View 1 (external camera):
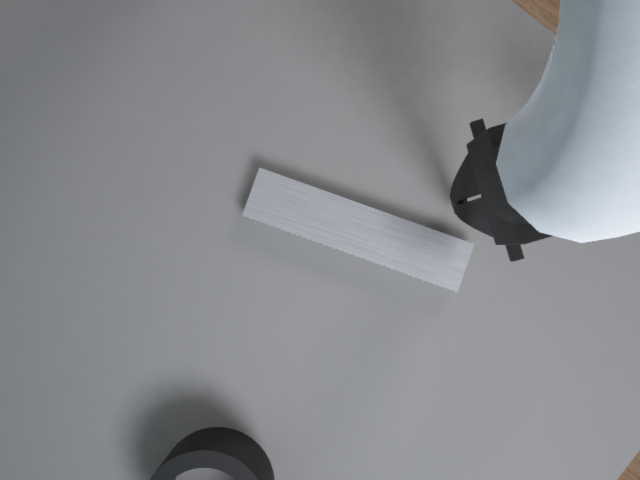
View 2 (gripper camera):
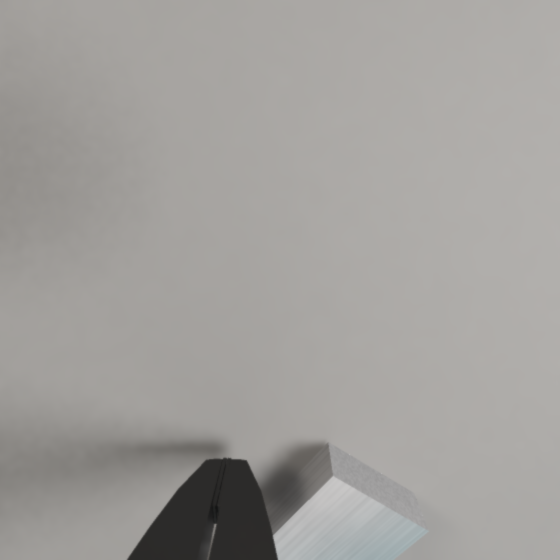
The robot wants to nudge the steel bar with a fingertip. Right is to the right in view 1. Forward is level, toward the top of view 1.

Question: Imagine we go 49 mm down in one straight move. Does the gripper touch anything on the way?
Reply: Yes.
